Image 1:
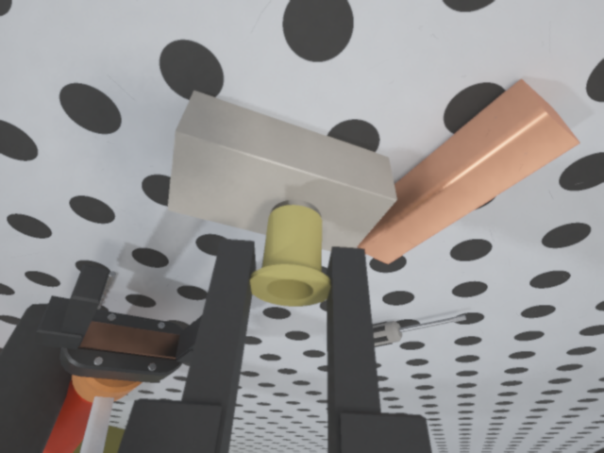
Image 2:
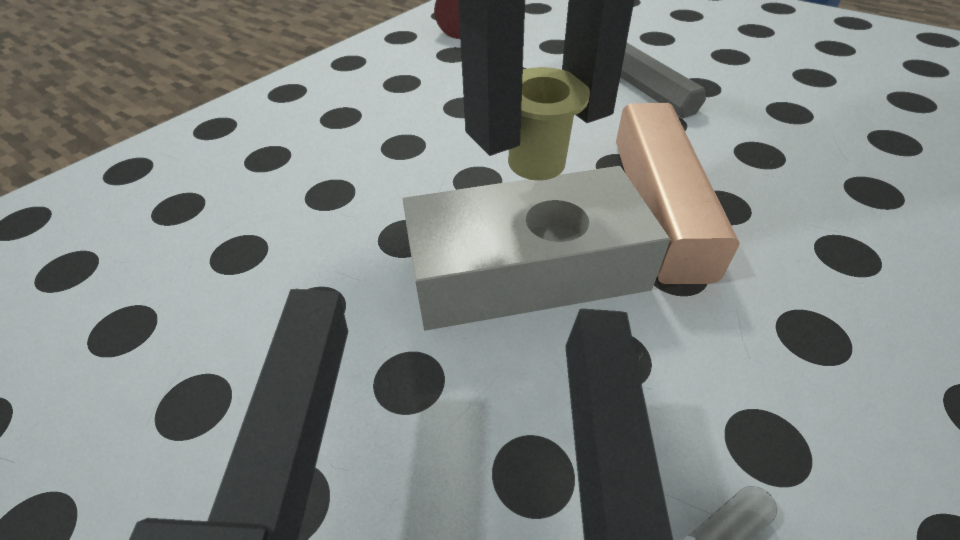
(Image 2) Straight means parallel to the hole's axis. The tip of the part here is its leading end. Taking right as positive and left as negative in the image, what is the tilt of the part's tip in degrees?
-2.0°
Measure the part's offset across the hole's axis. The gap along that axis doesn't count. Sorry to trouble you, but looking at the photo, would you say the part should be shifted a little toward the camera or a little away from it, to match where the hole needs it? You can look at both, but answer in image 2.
toward
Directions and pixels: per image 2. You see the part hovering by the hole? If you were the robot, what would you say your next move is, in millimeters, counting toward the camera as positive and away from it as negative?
+13.5 mm
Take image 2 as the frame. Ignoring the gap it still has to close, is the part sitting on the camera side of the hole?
No
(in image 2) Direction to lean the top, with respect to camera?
Away from the camera.
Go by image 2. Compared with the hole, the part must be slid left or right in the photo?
Right
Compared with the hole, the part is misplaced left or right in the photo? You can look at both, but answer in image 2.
Left
